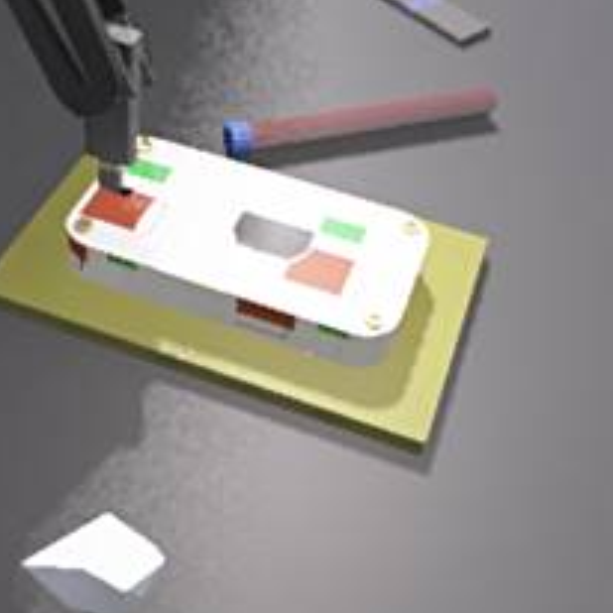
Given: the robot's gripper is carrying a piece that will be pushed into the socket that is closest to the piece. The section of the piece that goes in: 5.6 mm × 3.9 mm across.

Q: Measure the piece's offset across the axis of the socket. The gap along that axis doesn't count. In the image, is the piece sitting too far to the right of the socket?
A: No
